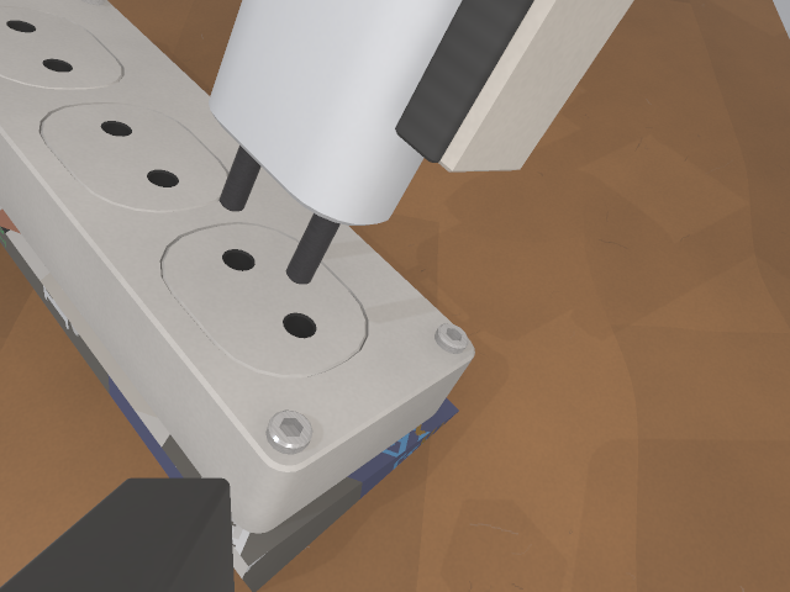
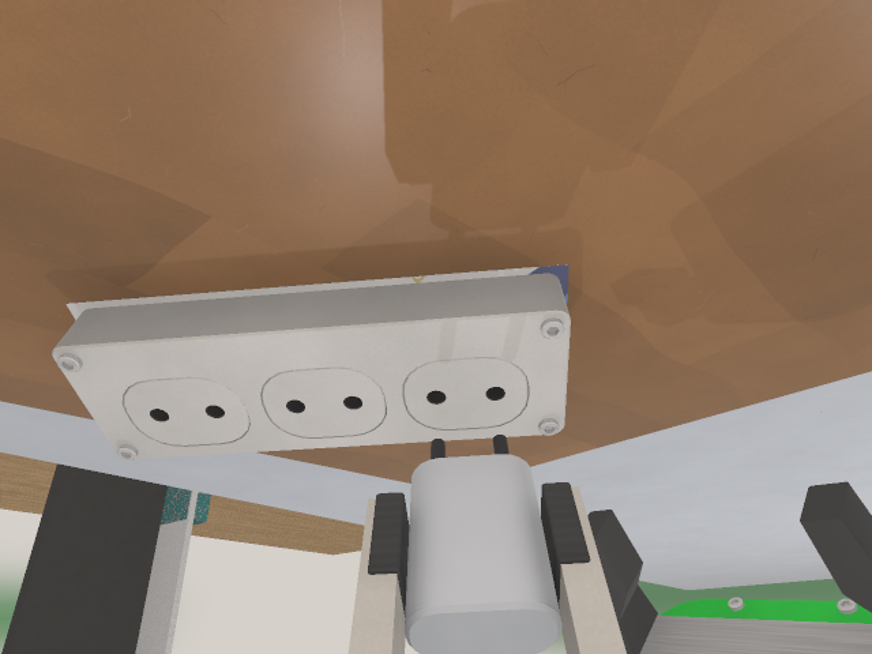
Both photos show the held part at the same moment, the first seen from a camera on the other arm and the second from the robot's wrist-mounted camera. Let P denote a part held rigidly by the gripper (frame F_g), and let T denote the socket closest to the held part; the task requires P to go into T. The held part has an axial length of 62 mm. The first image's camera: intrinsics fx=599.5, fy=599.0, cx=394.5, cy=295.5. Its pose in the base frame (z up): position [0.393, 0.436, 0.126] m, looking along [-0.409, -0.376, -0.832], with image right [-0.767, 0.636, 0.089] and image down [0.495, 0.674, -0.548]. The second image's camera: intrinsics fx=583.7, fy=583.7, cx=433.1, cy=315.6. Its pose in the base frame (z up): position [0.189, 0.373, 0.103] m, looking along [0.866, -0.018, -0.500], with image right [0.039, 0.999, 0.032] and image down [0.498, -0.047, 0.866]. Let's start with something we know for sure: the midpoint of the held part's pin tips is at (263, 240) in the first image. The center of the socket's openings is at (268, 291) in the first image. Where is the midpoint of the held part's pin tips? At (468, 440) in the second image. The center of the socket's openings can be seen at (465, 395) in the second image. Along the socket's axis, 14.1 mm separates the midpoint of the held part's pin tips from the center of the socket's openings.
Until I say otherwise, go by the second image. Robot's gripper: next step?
Swing the part's tail end 8 degrees away from the camera, pivoting on its tip. Shift the part 5.3 mm towards the camera. Then push it straight in.
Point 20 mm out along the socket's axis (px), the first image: (296, 206)
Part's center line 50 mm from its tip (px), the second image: (479, 586)
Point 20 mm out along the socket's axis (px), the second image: (468, 444)
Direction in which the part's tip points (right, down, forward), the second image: [0.00, -0.50, 0.87]
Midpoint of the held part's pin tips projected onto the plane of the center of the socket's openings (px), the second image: (466, 407)
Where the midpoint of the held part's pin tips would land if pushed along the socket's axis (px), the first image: (245, 299)

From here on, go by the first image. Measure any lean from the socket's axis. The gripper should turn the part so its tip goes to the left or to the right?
So the tip goes to the right.

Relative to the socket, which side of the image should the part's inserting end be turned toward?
Right
